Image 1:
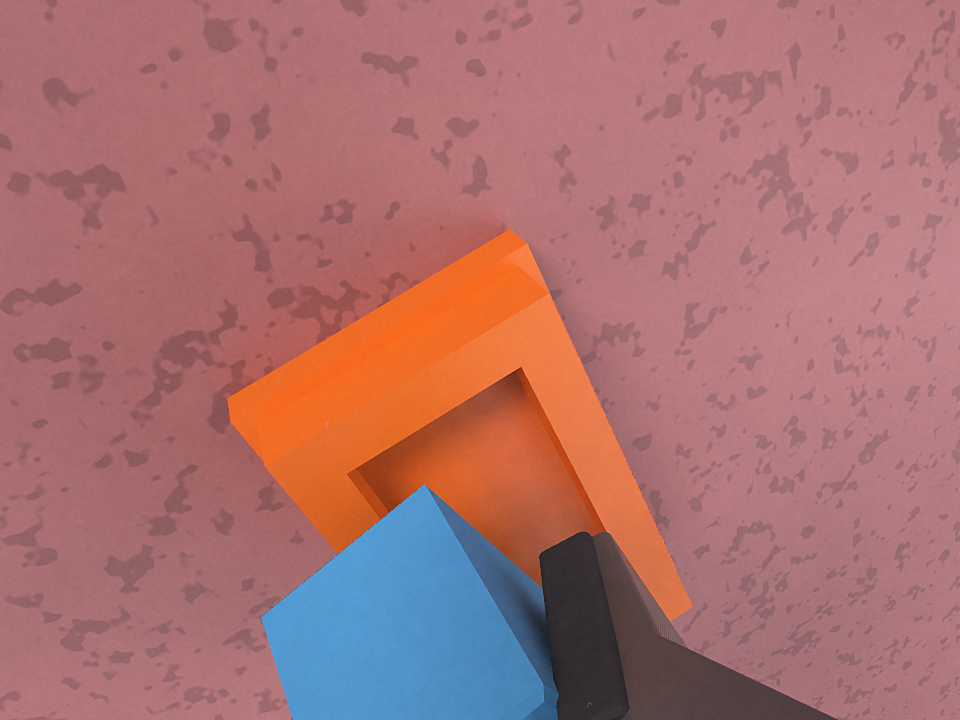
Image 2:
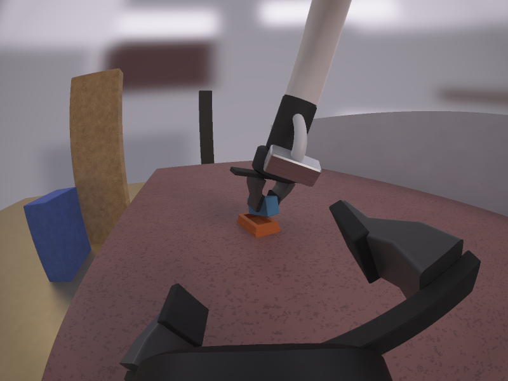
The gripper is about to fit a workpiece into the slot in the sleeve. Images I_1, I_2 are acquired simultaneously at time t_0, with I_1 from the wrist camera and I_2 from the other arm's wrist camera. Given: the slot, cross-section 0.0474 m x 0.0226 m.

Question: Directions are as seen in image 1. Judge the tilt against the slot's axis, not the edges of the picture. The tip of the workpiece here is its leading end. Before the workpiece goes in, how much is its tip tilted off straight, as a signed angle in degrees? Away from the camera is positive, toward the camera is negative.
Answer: -10°
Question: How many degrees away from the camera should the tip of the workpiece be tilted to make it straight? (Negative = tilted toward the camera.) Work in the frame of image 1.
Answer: 10°
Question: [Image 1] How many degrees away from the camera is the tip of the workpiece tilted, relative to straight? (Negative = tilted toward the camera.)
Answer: -10°
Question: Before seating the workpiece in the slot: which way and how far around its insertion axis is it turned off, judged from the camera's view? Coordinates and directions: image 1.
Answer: counterclockwise 9°
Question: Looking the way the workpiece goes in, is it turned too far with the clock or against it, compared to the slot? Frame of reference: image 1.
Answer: Against it
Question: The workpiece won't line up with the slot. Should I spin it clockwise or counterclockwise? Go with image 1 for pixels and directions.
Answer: Spin it 9° clockwise.
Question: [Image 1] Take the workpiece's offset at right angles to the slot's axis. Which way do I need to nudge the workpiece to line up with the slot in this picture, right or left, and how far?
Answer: Right, 11 mm
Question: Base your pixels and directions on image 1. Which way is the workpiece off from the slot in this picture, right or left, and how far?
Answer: Left, 11 mm
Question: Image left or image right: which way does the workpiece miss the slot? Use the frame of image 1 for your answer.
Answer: Image left
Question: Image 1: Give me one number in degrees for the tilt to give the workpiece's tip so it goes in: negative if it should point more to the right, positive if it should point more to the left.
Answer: -3°
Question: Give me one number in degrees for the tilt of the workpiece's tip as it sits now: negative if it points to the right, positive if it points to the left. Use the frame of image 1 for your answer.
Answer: +3°
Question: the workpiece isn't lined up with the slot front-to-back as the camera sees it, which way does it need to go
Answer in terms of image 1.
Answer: forward, toward the camera
